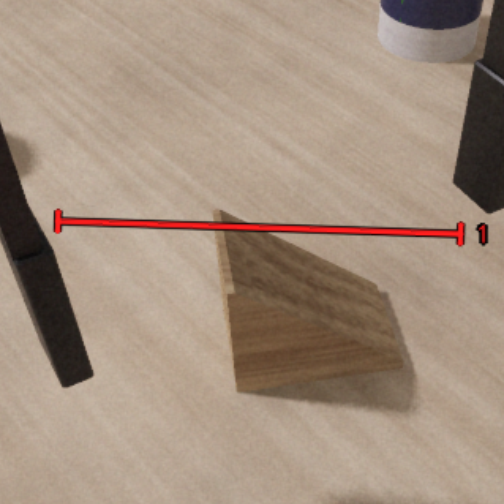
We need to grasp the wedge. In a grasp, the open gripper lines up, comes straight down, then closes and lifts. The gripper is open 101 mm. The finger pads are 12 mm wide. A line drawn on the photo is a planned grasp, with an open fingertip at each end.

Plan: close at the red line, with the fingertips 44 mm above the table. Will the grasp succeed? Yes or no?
No
